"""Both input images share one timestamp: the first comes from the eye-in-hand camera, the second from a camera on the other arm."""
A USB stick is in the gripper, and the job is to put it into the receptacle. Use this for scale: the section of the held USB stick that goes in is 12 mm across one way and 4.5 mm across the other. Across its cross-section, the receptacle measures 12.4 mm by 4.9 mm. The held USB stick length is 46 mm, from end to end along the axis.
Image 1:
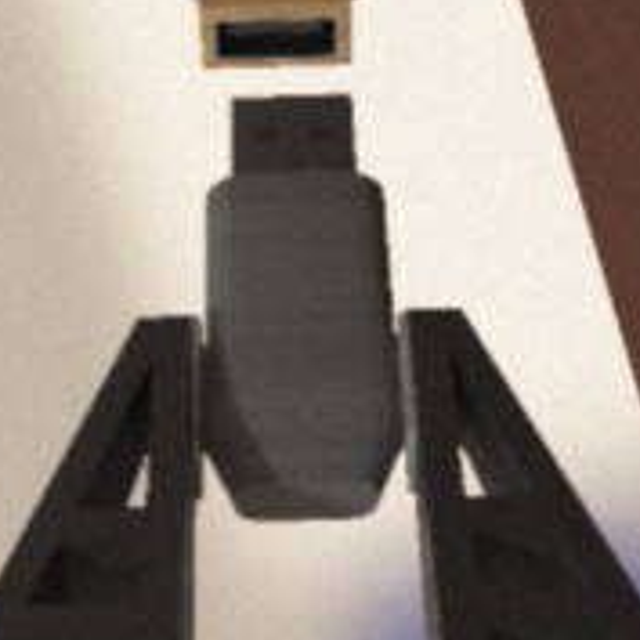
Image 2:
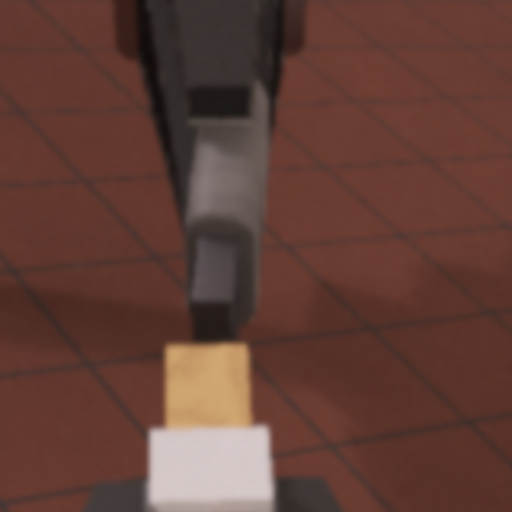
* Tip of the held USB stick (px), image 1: (291, 108)
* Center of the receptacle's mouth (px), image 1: (275, 39)
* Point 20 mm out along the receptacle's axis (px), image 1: (278, 169)
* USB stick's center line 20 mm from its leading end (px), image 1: (297, 264)
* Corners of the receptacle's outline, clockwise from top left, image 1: (213, 21), (336, 17), (336, 56), (216, 60)
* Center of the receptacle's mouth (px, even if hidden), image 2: (208, 399)
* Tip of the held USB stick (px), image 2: (213, 343)
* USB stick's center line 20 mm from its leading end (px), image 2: (225, 232)
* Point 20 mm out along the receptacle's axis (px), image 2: (205, 278)
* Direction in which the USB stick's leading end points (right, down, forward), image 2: [-0.07, 0.68, -0.73]
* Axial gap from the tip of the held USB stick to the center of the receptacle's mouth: 10.4 mm
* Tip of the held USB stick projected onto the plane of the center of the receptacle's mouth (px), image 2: (215, 409)
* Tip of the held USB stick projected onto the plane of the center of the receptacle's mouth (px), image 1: (289, 44)
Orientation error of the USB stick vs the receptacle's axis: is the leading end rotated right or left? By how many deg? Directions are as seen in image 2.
5.3° left
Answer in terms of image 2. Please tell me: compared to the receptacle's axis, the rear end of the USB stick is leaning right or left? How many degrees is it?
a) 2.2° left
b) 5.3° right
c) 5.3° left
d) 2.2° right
b
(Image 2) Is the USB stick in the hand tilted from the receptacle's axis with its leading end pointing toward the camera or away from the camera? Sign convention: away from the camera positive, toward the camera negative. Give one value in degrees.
-0.3
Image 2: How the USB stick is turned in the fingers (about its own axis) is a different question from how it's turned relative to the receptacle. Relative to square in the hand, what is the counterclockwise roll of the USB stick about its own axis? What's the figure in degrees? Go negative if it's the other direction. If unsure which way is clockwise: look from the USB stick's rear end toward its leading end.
0.0
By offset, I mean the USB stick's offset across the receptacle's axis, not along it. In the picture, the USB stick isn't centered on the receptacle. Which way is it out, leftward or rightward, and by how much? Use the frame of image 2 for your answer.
Rightward, 0.7 mm
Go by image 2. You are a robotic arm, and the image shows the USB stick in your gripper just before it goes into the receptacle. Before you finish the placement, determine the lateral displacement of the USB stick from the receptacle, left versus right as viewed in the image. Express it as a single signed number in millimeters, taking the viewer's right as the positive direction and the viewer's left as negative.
+0.7 mm
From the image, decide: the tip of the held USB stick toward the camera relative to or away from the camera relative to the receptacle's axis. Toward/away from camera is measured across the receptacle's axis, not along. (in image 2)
Away
